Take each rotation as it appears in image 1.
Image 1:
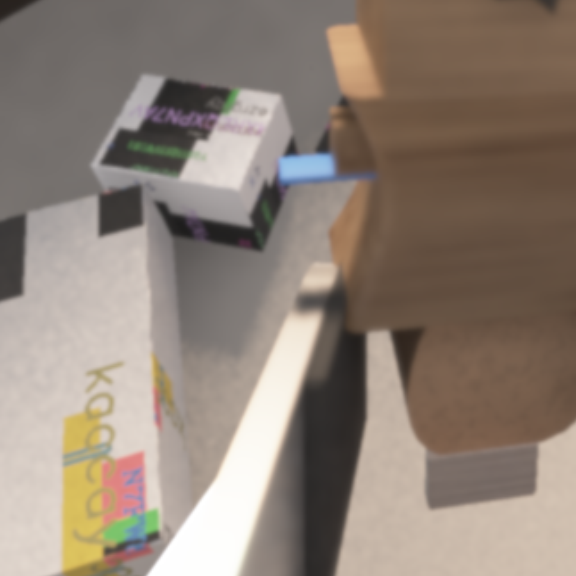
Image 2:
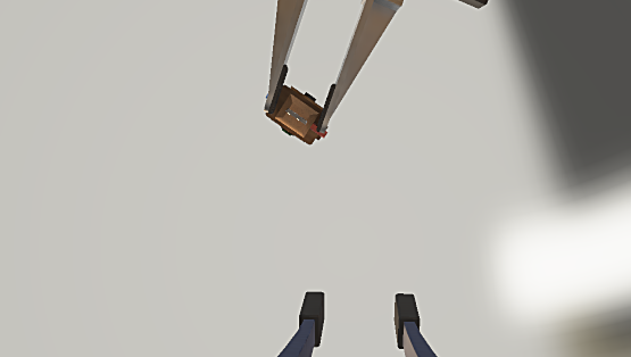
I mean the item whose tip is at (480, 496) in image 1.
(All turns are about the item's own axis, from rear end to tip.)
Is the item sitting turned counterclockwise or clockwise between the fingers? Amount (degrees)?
Counterclockwise, 14.0 degrees
